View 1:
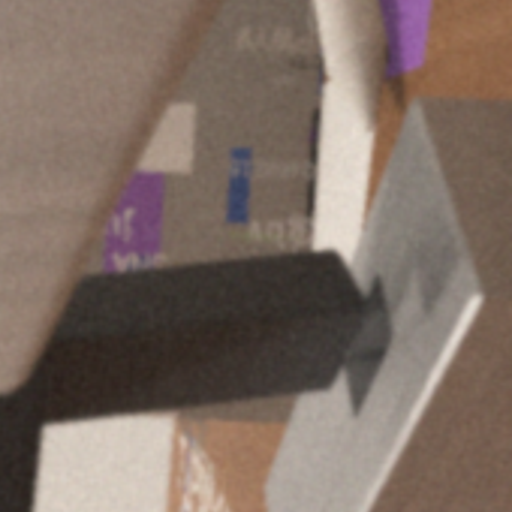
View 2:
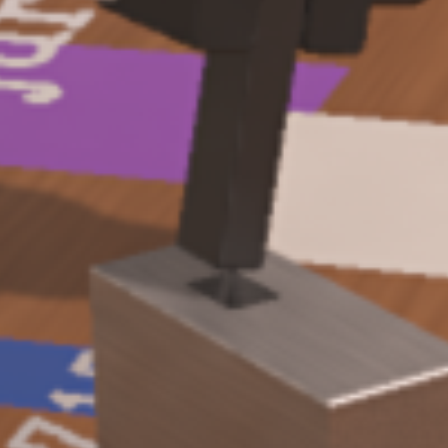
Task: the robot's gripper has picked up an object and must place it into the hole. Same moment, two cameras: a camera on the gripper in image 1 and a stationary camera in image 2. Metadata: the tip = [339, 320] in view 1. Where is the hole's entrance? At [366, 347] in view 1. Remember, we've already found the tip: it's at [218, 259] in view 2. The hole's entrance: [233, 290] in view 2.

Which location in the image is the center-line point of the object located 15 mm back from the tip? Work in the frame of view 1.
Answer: [167, 340]
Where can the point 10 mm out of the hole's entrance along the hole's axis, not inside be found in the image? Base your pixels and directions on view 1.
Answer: [249, 342]
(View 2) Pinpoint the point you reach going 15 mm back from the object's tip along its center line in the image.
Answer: [236, 145]
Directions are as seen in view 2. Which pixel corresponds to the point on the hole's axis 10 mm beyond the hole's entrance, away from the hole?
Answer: [231, 216]
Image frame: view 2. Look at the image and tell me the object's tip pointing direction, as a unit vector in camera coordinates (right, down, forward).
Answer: [-0.13, 0.98, 0.14]
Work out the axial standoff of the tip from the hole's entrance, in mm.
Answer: 3
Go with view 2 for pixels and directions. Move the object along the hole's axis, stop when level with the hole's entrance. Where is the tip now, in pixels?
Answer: [219, 282]
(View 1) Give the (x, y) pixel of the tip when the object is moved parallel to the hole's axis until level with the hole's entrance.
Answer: [377, 321]
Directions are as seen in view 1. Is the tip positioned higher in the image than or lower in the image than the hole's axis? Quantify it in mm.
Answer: 2 mm higher
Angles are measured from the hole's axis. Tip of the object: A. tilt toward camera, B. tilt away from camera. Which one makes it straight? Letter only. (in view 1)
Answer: A
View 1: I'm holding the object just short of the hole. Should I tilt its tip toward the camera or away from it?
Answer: Toward the camera.
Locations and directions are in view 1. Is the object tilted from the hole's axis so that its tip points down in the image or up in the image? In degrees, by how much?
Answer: 9° up
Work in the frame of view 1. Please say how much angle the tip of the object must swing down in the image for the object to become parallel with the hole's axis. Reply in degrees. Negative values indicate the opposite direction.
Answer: 9
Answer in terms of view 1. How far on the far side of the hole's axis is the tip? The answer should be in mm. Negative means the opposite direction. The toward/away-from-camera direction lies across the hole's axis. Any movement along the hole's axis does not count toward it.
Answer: -2
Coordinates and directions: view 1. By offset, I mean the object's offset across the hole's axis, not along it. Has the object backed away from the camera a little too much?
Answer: No
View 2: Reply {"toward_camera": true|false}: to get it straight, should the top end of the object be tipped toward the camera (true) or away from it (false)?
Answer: {"toward_camera": true}
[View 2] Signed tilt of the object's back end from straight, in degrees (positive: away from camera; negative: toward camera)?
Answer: +8°
